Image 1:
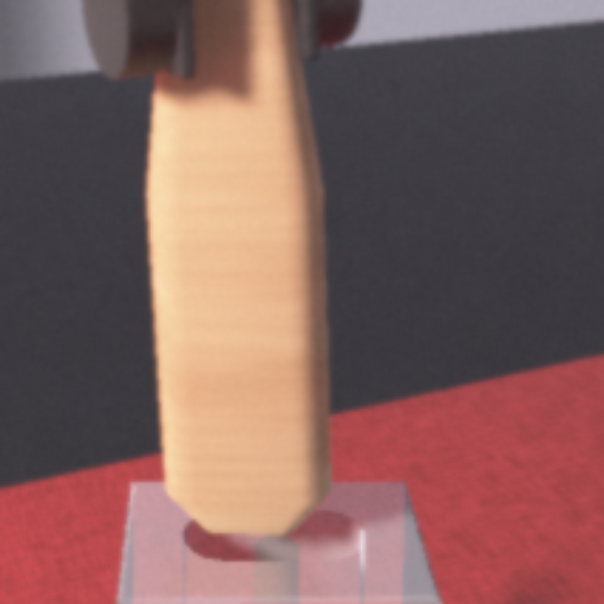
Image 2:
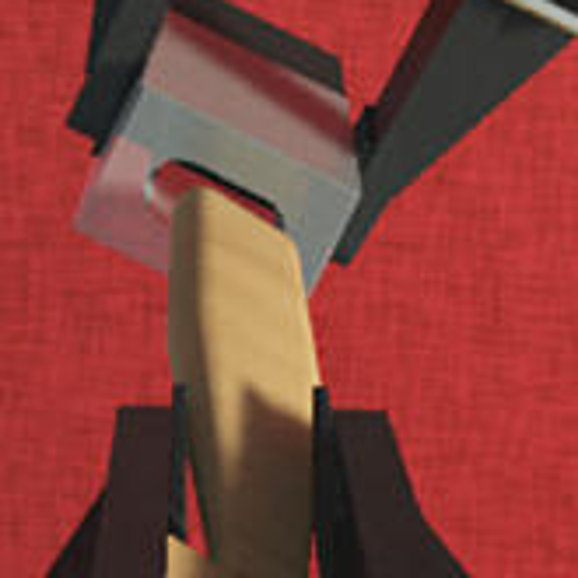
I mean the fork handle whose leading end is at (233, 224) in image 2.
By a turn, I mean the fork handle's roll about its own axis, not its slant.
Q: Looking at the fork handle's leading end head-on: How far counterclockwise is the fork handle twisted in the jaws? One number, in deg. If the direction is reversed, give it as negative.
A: 31
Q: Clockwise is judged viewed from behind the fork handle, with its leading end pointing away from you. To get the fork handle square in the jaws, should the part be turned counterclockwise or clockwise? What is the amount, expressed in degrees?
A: 31 degrees counterclockwise
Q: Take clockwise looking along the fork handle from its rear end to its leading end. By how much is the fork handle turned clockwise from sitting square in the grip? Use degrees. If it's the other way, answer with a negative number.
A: 31
